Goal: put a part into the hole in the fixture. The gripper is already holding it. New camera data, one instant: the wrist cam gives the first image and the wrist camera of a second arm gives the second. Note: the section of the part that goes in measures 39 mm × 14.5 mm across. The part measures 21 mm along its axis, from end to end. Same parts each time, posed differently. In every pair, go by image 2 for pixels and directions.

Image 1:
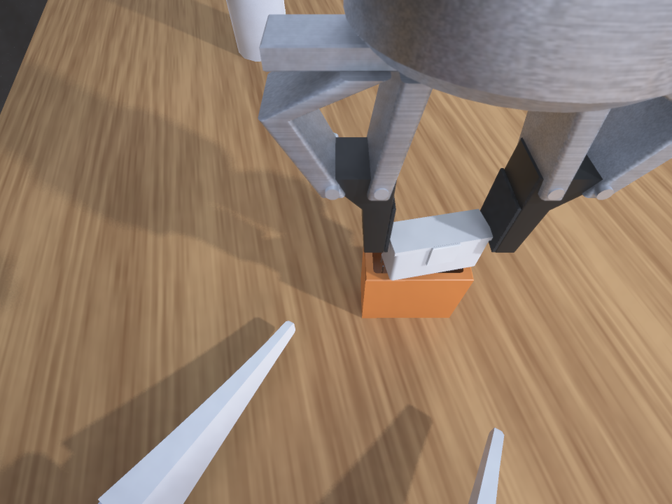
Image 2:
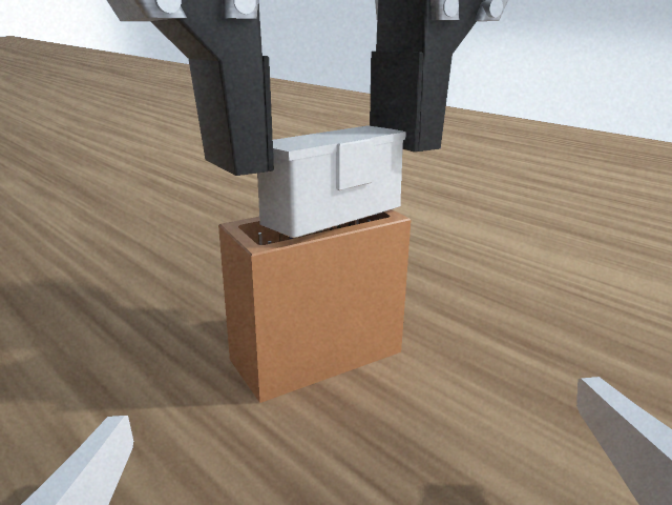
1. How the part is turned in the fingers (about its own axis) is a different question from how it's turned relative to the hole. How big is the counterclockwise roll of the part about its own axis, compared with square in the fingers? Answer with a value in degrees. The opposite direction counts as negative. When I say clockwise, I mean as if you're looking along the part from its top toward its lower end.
11

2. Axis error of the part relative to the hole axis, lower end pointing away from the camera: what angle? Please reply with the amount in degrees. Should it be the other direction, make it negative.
-4

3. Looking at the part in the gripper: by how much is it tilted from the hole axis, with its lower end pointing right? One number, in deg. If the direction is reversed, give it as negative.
1

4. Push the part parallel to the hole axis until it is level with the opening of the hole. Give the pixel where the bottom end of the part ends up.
(333, 219)

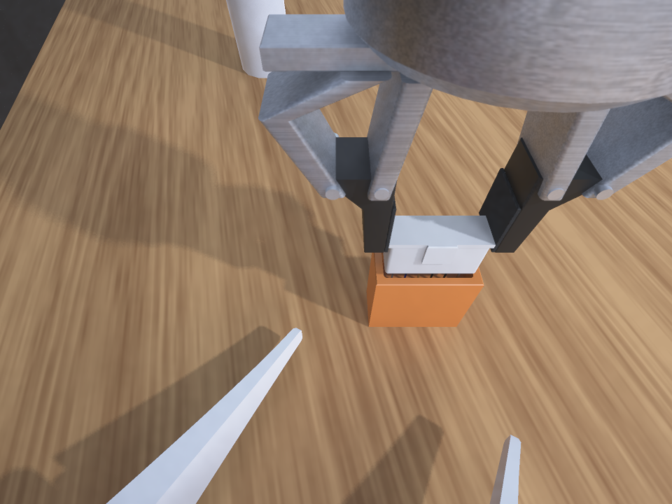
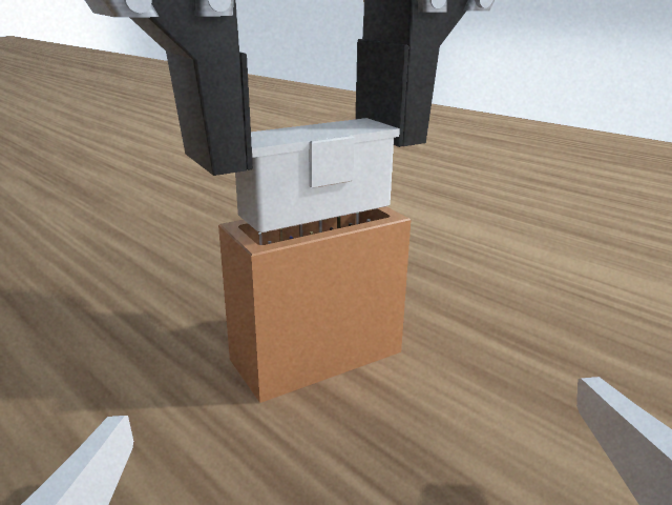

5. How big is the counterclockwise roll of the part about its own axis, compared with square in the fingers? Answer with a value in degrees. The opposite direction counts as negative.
0

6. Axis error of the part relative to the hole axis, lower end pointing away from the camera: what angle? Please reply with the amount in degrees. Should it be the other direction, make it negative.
0

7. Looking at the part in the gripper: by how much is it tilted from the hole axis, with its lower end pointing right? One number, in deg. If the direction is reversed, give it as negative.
0

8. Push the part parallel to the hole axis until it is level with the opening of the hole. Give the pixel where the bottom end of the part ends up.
(315, 221)

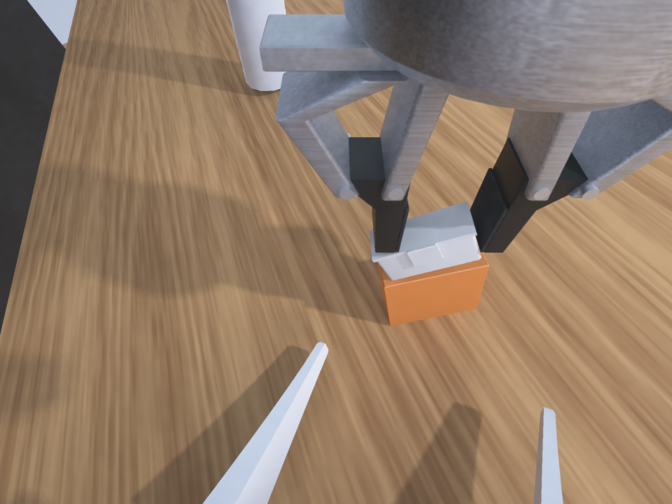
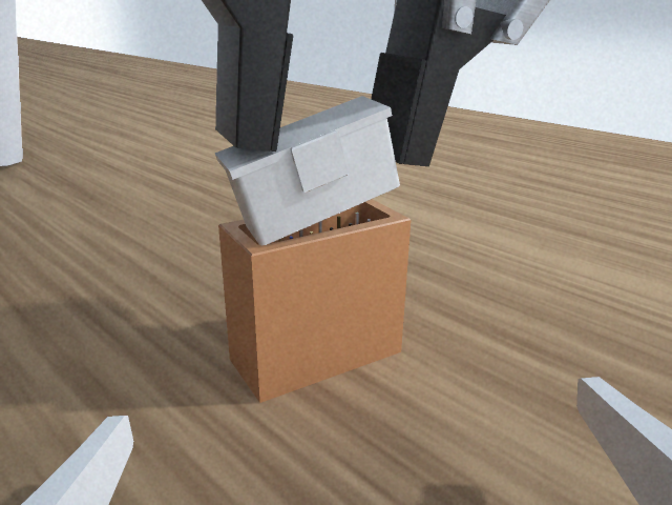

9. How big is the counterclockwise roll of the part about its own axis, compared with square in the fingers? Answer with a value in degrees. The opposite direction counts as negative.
1

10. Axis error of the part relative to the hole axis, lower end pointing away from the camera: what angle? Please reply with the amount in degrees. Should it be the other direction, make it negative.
7

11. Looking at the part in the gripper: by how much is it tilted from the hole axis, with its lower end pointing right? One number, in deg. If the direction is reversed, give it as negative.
14

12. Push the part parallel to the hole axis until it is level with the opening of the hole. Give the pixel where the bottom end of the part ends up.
(322, 226)

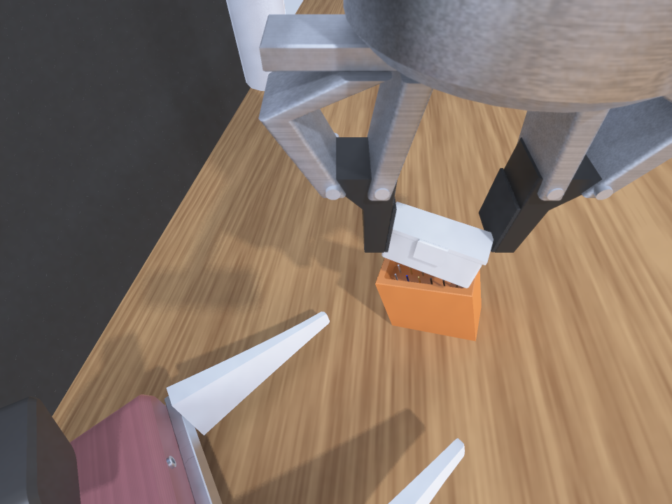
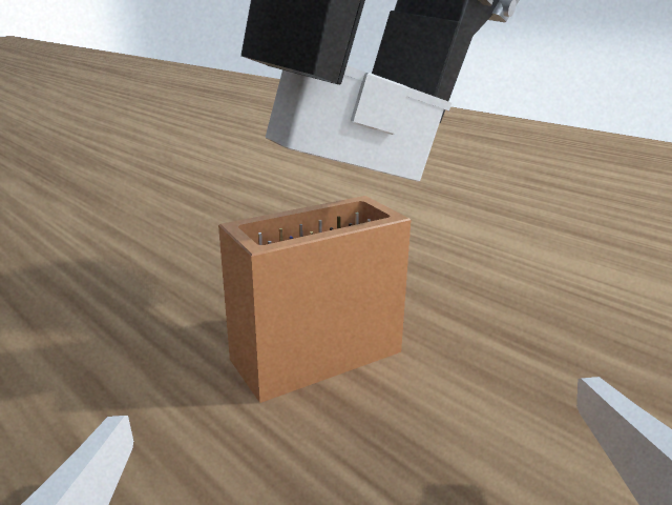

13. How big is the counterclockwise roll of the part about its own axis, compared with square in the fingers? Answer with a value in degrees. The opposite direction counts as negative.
-26

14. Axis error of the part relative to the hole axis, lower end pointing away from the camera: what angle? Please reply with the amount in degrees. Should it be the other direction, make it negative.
-11

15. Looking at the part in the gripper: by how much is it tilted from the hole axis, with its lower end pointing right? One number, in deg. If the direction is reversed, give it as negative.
-16

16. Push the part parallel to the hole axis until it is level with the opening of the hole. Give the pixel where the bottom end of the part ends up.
(343, 225)
